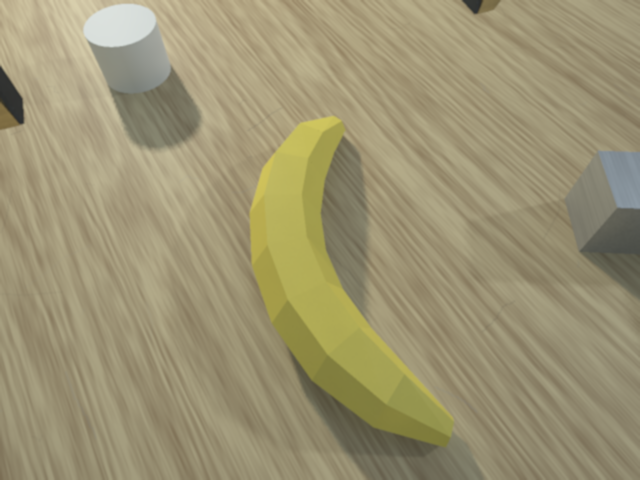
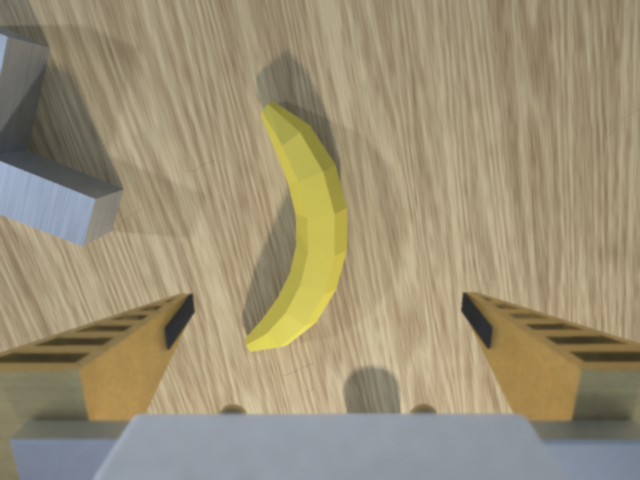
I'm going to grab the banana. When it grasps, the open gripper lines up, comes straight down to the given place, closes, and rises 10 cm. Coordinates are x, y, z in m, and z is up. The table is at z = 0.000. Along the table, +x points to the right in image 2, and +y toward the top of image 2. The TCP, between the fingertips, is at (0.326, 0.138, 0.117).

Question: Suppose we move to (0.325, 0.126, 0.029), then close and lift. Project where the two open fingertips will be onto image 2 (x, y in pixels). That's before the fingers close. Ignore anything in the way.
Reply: (242, 256) and (408, 255)

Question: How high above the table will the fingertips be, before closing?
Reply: 0.029 m

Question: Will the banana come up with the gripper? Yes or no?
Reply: No

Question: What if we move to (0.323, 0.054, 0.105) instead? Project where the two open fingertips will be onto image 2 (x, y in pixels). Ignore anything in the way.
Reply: (212, 470) and (427, 470)

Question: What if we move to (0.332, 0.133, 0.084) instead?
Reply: (233, 281) and (451, 280)

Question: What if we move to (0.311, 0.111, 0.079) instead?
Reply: (192, 321) and (396, 320)

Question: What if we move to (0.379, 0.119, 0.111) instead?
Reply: (344, 345) and (595, 344)

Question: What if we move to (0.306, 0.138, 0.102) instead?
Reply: (154, 285) and (397, 284)

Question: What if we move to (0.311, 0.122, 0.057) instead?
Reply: (204, 280) and (390, 279)

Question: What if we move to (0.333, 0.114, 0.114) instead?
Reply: (220, 359) and (471, 358)
